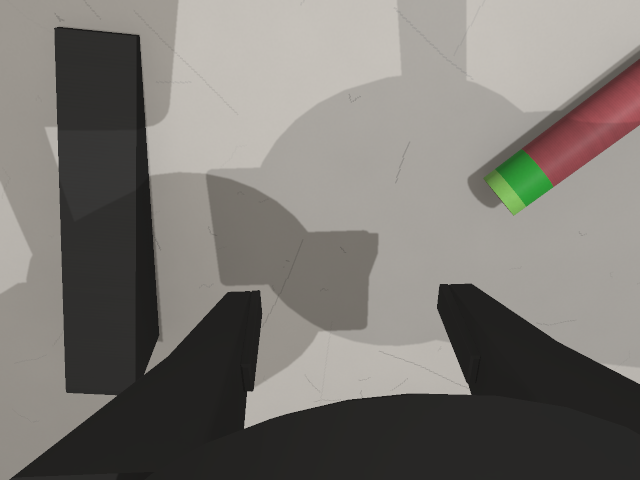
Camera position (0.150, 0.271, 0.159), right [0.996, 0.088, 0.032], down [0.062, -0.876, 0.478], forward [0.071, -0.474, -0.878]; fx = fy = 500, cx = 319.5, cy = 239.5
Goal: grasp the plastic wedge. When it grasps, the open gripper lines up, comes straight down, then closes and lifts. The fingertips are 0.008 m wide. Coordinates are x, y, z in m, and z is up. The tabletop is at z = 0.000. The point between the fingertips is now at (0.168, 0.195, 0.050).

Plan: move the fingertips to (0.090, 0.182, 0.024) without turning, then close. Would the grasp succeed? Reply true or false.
false

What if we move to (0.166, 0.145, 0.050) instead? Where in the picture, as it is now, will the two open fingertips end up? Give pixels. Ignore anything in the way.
(249, 433) and (399, 427)

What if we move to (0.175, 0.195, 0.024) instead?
(289, 254) and (439, 249)

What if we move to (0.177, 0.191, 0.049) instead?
(291, 314) and (464, 308)

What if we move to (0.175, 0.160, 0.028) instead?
(281, 351) and (419, 346)
